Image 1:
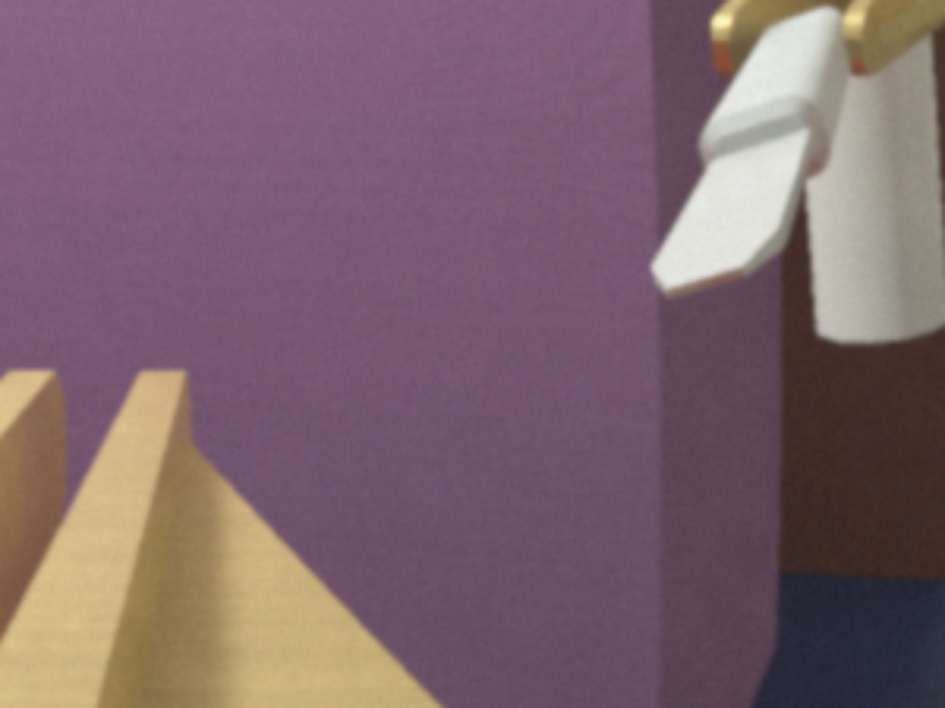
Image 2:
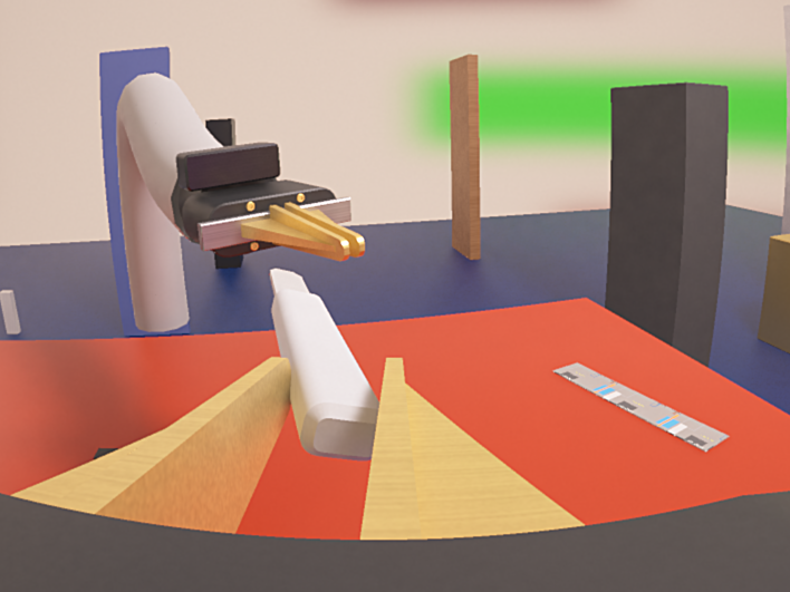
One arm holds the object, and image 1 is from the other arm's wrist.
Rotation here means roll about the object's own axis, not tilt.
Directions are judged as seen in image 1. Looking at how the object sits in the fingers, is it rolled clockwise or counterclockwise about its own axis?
counterclockwise
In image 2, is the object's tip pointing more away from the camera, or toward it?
away
